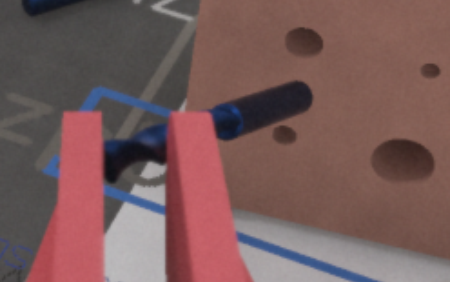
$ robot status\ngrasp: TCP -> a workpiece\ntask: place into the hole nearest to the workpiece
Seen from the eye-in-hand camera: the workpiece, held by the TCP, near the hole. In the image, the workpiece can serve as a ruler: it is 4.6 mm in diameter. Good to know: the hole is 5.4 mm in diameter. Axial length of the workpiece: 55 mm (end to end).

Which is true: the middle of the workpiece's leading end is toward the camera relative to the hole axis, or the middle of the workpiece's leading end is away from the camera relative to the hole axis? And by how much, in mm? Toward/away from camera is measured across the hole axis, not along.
Away, 2 mm

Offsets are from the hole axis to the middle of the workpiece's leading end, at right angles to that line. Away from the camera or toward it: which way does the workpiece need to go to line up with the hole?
toward

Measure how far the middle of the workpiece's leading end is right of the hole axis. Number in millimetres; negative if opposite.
1

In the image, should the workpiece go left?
Yes

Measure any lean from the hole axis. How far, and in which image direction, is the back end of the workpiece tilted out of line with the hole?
18.6° to the left

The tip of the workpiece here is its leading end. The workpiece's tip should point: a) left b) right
a

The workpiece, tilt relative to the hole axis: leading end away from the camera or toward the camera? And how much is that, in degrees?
Away, 27.6°

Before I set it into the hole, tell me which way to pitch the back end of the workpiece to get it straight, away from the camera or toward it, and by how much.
Away from the camera by 27.6°
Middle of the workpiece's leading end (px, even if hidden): (298, 96)
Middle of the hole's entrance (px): (303, 43)
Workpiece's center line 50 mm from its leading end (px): (126, 156)
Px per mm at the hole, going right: 7.2
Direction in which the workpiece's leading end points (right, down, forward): [0.49, -0.18, 0.85]
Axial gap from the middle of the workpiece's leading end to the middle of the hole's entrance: 9 mm
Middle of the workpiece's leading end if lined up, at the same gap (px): (292, 84)
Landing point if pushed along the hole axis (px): (309, 55)
